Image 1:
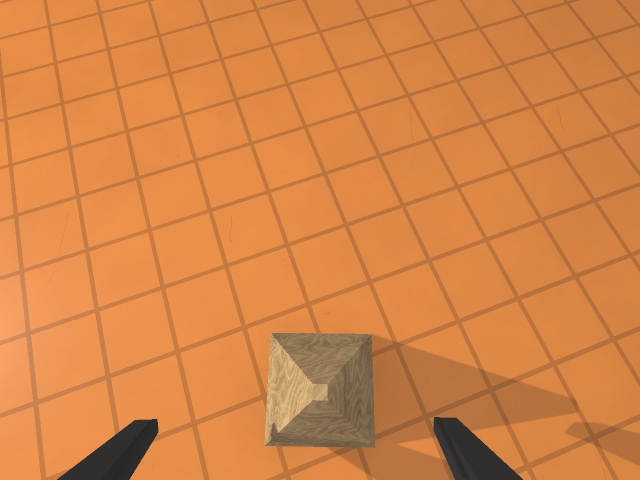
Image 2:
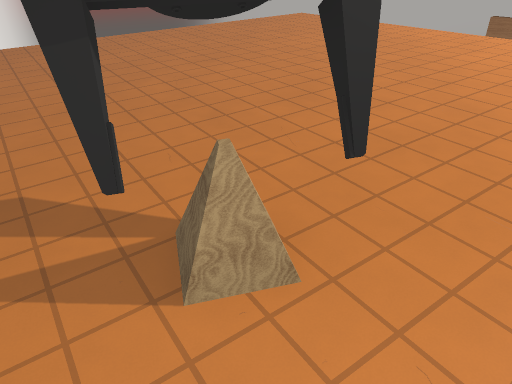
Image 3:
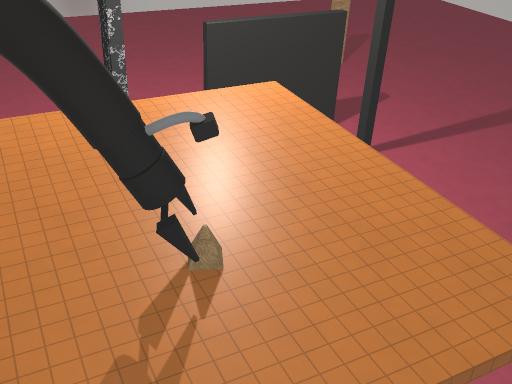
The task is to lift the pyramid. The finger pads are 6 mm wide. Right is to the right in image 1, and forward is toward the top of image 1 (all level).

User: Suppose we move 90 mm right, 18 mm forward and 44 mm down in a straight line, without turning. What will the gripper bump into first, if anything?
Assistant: The pyramid
